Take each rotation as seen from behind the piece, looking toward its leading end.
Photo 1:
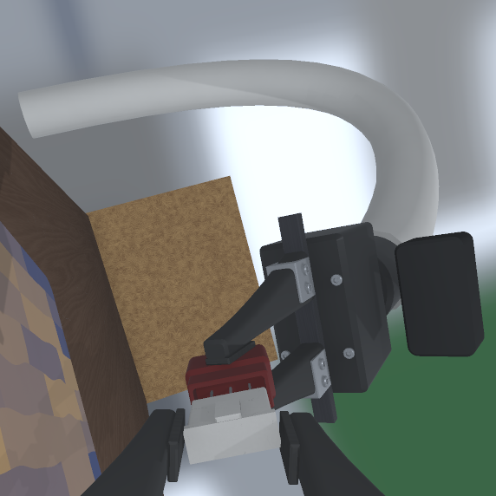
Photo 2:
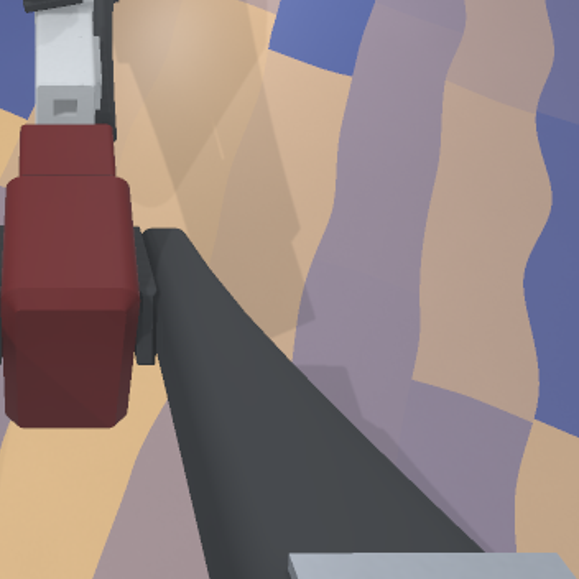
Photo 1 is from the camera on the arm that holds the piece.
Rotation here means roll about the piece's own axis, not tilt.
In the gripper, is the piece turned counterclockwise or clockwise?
counterclockwise
